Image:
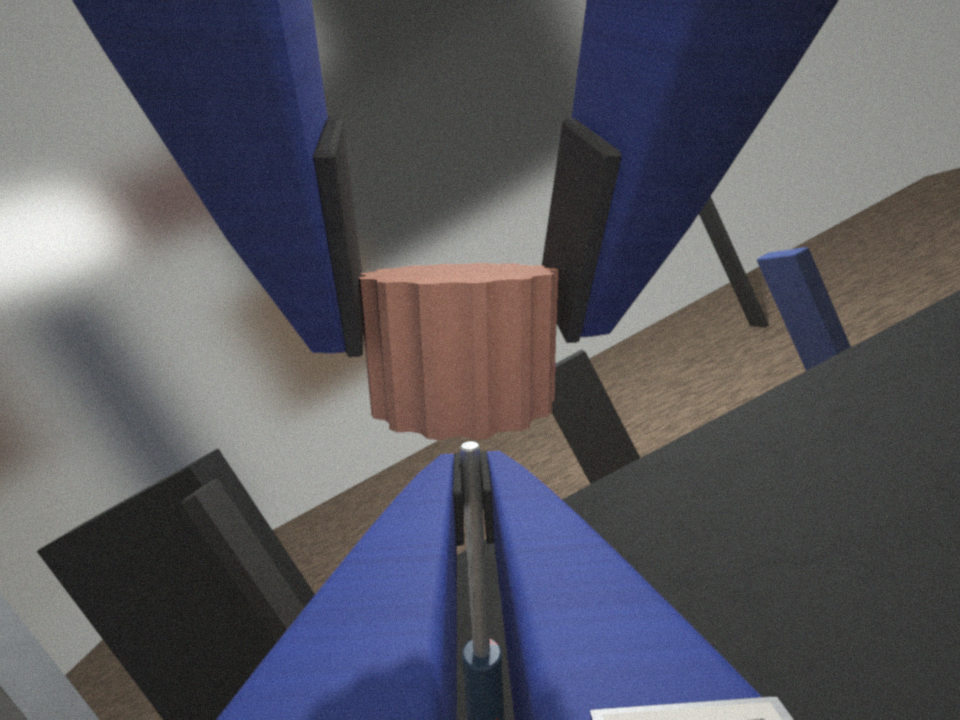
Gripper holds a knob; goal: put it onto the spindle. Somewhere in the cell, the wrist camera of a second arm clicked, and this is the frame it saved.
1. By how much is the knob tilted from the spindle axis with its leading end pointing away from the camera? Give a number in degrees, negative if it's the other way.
3

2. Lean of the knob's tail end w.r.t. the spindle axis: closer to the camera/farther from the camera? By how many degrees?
closer, 3 degrees

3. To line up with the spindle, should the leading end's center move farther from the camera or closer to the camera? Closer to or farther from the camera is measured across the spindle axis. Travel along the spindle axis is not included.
farther

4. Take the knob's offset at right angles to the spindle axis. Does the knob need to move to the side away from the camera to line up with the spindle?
Yes

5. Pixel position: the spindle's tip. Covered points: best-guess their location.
(469, 445)

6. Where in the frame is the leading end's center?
(462, 400)

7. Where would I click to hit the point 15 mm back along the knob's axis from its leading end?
(459, 297)

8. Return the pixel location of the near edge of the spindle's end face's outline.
(469, 448)

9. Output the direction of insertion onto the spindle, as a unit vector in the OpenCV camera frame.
[0.05, 0.97, 0.25]

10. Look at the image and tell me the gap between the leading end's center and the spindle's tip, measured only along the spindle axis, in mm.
30.7 mm
